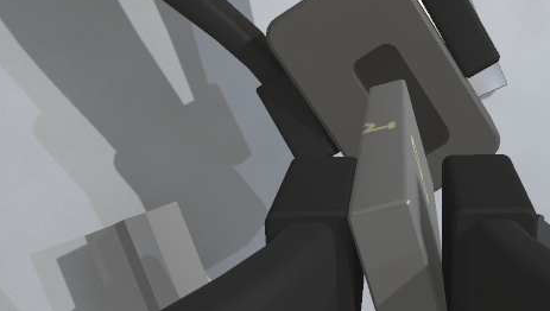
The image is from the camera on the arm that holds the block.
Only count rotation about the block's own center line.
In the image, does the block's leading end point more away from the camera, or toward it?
away
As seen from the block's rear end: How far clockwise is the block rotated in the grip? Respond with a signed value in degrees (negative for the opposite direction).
-14
